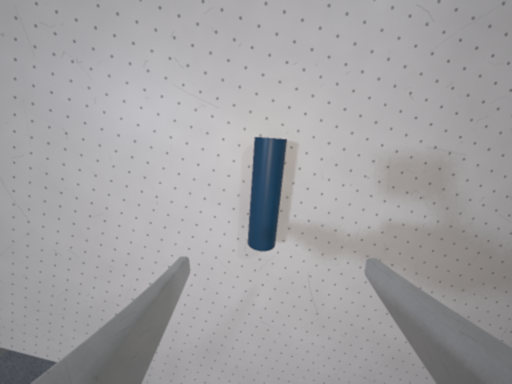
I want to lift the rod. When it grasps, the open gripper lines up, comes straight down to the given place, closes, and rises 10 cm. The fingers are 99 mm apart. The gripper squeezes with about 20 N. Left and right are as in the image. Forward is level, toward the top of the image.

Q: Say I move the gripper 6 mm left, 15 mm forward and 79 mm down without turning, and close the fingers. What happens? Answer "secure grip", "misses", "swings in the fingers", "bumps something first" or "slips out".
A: secure grip

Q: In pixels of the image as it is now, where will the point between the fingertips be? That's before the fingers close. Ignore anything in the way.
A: (263, 198)

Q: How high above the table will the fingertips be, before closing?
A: 17 mm
